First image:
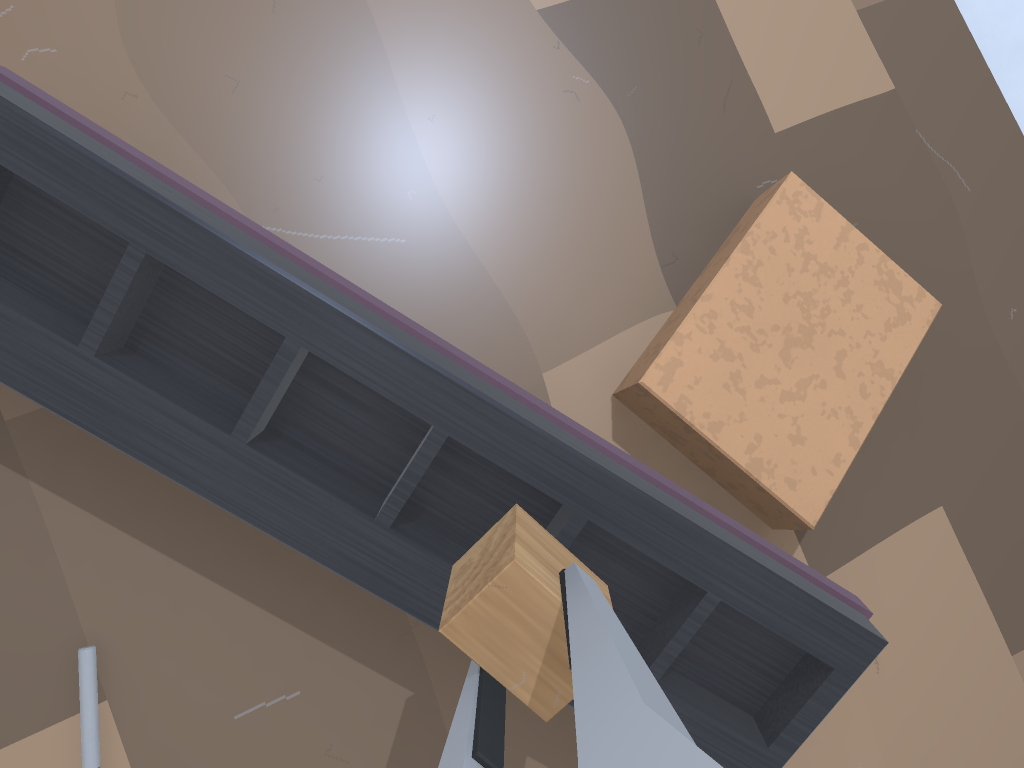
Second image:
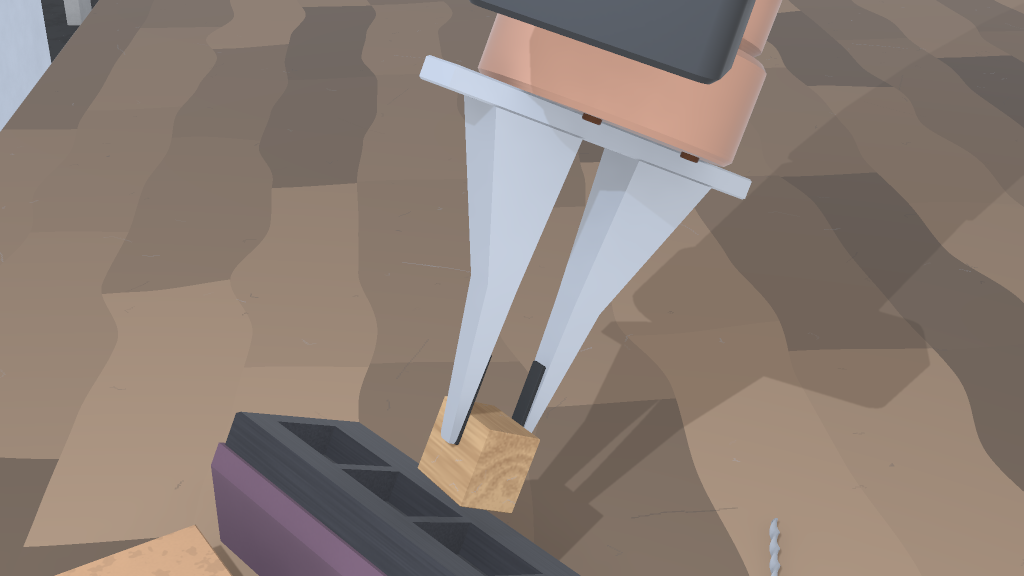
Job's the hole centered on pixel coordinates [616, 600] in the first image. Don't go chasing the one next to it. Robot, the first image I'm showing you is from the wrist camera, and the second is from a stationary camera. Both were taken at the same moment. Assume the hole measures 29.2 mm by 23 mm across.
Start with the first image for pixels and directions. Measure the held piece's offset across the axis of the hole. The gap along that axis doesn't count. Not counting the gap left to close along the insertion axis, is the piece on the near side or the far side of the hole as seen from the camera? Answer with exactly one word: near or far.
near
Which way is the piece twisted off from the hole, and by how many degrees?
Clockwise, 11°
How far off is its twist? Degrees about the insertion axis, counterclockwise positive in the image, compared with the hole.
-11
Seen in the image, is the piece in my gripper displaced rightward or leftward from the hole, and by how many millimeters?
Leftward, 15.9 mm
